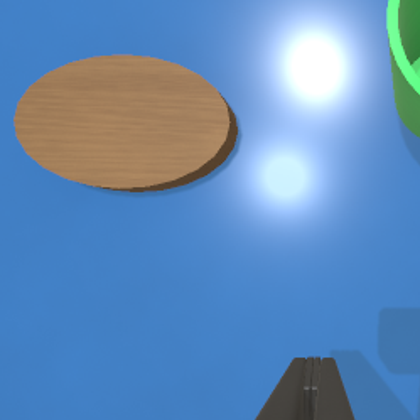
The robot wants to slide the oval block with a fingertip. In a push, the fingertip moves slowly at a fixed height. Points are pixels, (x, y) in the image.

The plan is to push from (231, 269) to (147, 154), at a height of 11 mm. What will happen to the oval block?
It slides along with almost no turn.
